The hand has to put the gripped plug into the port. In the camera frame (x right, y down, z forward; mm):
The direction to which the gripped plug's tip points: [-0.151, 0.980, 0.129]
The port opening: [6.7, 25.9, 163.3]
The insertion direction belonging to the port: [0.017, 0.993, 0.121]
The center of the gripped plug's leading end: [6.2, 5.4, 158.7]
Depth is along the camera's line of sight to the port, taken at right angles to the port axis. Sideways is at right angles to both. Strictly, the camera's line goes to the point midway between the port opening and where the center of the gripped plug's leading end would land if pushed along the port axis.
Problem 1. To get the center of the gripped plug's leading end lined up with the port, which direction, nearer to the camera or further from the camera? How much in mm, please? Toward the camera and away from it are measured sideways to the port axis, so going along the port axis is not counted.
2.1 mm further

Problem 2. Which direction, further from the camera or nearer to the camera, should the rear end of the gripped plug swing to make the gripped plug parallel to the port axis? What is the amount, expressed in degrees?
0 degrees

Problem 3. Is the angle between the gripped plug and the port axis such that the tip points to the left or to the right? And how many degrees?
10 degrees left
